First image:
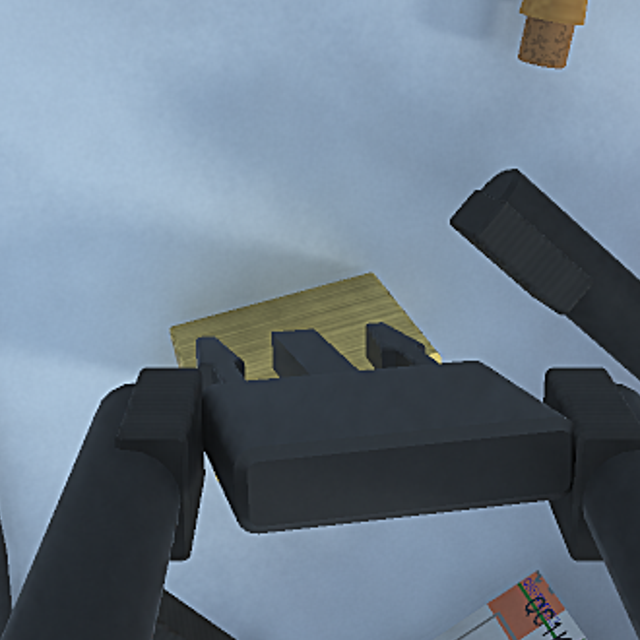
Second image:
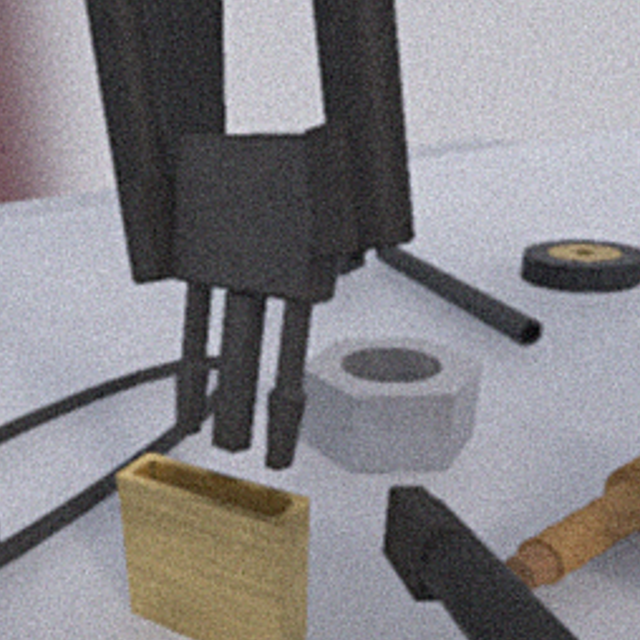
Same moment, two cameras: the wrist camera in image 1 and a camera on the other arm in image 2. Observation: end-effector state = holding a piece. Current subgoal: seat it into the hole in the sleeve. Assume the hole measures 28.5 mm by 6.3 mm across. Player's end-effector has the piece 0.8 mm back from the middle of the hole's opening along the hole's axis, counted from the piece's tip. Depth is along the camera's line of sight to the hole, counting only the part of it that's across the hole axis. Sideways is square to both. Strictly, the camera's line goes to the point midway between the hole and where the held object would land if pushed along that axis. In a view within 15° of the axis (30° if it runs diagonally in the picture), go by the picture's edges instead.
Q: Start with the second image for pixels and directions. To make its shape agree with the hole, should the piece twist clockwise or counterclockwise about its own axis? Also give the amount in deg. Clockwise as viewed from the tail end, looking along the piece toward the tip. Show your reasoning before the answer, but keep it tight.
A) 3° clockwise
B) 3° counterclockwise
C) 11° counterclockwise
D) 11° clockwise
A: Across its tip, its midline runs from [182, 431] to [285, 469]
Matched to the hole, that would run from [174, 433] to [292, 466]
So it's rolled about 11° clockwise
Answer: C

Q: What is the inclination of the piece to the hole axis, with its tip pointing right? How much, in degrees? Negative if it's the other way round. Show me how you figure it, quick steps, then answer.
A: Tip at [230, 449]
50 mm back along its center line: [261, 145]
If it were straight, that would be at [222, 146]
The difference has a component of 41.3 px right
At about 6.68 px/mm, that's 41.3 / 6.68 = 6.2 mm
Its tail end leans asin(6.2 / 50) = 7° that way, so its tip points left
Answer: -7

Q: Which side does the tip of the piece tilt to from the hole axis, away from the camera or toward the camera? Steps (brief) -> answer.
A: If it were straight, the piece would be seen about 62° from end-on
It's seen about 72° from end-on
Its tail end leans 72 - 62 = 10° away from the camera, so its tip points toward the camera
Answer: toward

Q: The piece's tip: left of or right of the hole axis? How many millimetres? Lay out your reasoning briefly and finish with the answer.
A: Tip at [230, 449], hole at [209, 486]
Gap along the axis ≈ 0.8 mm
Pushed straight in, it lands at [230, 453]
Its miss has a component of 22.8 px right
Scale that way ≈ 5.88 px/mm
Offset = 22.8 / 5.88 = 3.9 mm
Answer: right, 3.9 mm

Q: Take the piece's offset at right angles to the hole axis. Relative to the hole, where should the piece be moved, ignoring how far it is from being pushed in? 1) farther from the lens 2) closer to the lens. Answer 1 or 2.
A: 2

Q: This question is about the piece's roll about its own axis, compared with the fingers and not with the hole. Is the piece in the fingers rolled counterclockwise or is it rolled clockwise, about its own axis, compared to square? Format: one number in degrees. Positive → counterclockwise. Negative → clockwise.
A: 2
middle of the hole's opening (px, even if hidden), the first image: [328, 417]
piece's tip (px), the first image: [292, 348]
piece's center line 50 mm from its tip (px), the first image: [409, 472]
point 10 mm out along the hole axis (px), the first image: [349, 454]
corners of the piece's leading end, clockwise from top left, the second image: [173, 433], [191, 429], [293, 466], [276, 472]
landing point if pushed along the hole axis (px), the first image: [291, 345]
